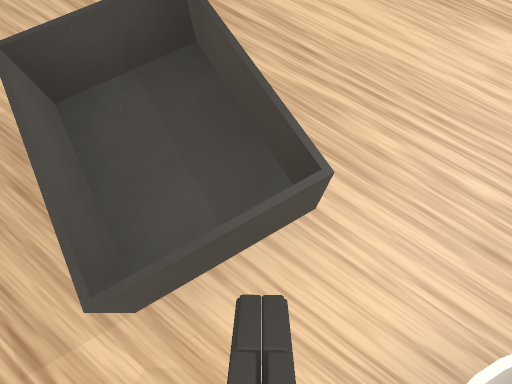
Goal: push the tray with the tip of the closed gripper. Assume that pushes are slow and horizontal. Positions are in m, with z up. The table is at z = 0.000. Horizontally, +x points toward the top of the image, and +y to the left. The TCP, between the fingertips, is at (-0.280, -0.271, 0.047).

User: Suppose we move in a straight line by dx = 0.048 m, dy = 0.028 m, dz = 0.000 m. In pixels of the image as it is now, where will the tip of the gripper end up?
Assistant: (199, 201)

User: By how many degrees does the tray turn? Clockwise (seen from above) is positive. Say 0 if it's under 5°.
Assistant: 0

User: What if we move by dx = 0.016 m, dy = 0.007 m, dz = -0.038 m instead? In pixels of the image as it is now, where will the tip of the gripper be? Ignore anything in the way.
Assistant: (248, 283)

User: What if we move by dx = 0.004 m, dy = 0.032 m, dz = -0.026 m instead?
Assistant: (194, 307)

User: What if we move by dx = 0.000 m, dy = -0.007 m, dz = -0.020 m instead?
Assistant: (277, 317)
